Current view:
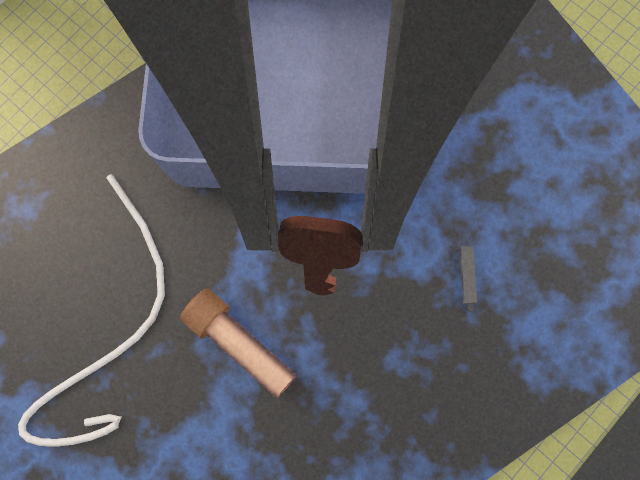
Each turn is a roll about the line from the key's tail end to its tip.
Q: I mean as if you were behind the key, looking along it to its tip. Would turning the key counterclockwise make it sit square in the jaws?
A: yes

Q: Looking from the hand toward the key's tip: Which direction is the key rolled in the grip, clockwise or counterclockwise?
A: clockwise

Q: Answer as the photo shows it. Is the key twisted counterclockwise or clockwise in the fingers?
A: clockwise

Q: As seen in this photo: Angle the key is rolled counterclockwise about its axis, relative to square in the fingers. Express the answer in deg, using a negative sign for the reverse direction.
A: -8.1
